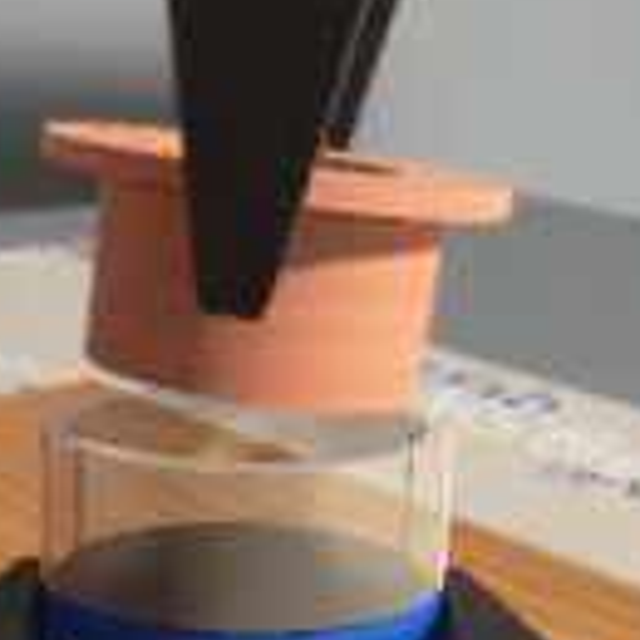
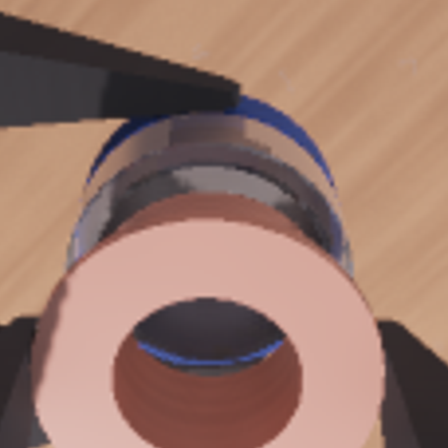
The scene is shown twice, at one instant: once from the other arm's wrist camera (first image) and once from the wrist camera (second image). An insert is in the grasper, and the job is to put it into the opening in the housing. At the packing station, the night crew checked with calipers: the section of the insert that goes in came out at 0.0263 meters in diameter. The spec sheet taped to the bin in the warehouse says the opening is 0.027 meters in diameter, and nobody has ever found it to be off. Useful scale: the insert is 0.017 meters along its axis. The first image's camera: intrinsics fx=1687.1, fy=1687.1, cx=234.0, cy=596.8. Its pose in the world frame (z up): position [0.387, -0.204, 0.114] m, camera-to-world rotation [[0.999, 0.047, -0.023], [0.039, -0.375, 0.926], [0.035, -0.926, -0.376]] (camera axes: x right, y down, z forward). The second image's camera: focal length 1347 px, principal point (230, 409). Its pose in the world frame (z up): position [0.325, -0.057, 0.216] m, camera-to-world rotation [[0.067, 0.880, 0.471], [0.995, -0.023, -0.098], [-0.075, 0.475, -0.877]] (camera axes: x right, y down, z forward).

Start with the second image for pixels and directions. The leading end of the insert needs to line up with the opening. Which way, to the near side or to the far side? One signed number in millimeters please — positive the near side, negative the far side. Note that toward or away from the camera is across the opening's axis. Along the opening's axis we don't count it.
0.3

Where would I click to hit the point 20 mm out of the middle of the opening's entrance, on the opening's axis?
(208, 361)

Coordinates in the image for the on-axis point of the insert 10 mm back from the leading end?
(208, 348)

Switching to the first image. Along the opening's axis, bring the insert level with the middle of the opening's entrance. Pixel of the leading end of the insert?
(248, 422)

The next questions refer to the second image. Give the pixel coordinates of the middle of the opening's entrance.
(209, 285)

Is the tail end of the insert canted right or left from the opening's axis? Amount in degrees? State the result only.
0°

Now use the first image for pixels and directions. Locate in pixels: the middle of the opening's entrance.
(245, 422)

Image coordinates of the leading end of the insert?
(249, 371)

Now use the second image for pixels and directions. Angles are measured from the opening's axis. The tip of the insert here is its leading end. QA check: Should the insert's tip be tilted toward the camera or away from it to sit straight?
The tip should be tilted 6° away from the camera.

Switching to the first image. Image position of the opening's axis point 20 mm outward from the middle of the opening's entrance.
(251, 163)

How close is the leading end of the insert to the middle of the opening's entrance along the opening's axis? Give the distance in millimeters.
4.1 mm

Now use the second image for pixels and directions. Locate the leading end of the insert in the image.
(209, 302)

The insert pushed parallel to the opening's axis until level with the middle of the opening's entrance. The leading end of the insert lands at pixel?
(209, 288)
